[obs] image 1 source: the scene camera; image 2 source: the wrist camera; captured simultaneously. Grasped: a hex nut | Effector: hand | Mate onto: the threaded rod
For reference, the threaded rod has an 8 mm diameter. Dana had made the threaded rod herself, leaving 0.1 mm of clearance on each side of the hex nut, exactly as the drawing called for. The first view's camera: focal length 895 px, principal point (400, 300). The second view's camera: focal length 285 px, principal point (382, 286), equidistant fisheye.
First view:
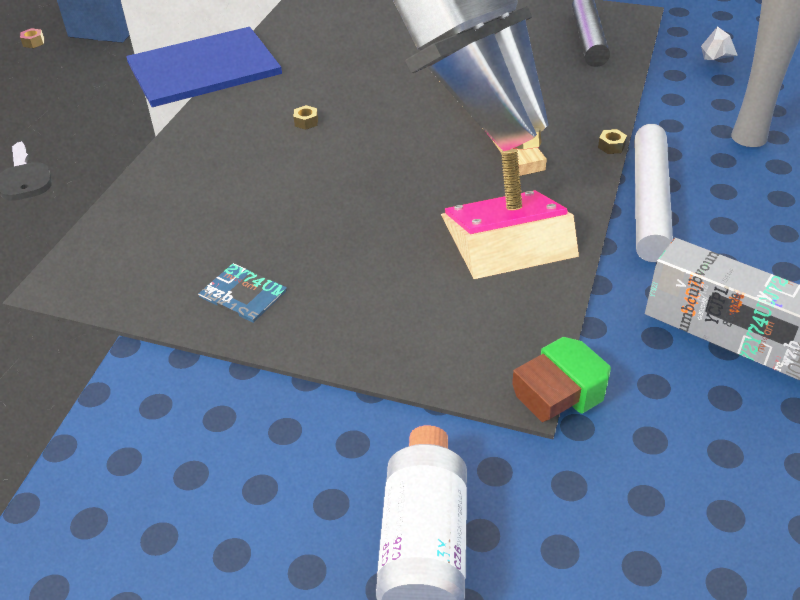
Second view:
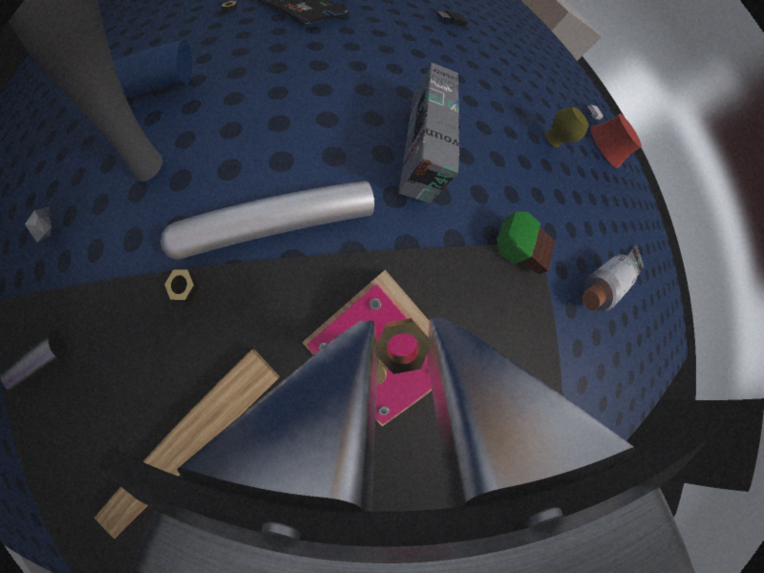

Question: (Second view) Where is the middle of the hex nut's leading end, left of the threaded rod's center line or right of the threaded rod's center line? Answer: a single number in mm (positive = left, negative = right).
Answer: -7.8
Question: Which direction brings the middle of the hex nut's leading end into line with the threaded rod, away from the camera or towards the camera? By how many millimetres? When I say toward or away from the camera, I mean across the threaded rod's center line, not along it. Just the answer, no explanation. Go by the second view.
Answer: 11.9 mm away
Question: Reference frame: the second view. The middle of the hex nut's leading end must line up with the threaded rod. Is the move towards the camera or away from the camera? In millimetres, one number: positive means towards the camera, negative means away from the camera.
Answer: -11.9
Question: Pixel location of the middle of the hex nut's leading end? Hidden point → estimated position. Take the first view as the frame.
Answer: (526, 145)
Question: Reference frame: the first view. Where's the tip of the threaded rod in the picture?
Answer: (509, 150)
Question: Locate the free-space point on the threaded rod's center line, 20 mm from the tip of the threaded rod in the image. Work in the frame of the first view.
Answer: (505, 107)
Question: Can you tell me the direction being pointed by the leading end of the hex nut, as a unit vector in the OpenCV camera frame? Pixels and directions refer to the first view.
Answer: [0.12, 0.92, 0.38]
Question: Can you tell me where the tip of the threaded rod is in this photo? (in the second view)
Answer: (373, 374)
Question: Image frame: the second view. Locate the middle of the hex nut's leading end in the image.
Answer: (402, 342)
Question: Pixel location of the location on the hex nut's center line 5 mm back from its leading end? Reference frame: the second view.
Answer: (402, 347)
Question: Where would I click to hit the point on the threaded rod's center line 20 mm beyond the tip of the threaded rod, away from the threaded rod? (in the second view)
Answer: (368, 405)
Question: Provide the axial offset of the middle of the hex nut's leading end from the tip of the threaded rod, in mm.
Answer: 3.9
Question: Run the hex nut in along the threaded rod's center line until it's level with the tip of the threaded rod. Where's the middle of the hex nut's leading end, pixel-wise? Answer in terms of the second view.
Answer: (401, 338)
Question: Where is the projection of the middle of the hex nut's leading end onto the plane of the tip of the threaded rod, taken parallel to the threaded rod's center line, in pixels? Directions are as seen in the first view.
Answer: (526, 154)
